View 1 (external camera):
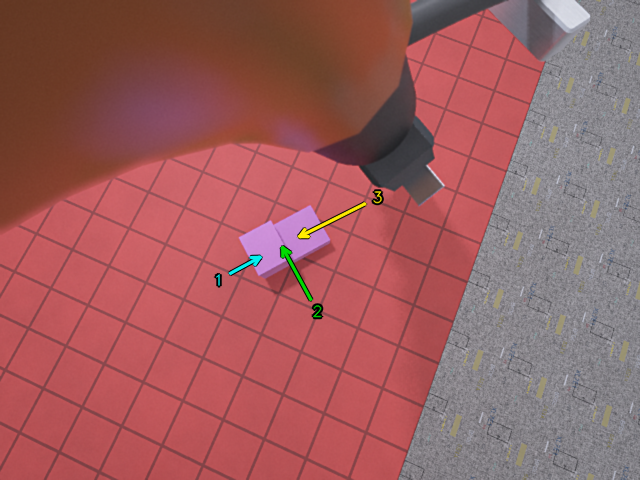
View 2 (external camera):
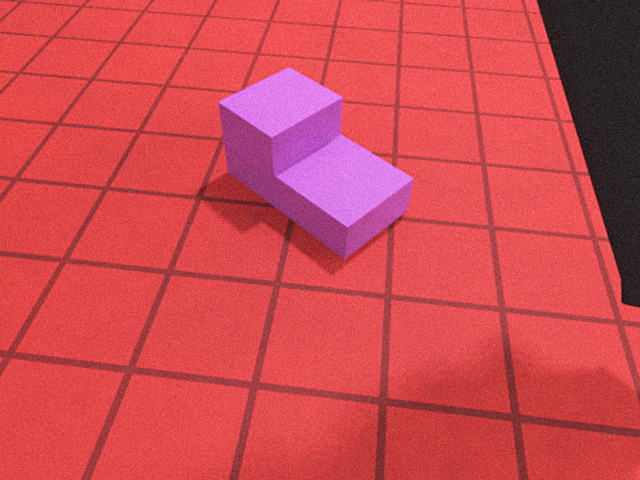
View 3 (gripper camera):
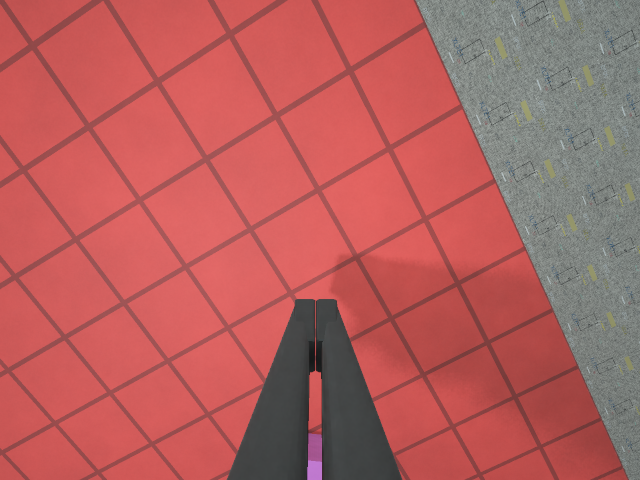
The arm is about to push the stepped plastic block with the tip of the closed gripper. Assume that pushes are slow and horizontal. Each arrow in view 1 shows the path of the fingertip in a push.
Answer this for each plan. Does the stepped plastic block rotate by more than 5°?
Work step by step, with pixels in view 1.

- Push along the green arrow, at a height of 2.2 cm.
Center of mass: (281, 244)
Path: (310, 299) to (282, 247)
The line of the push goes through the center of mass.
That leaves almost no lever to turn it.
Answer: No.
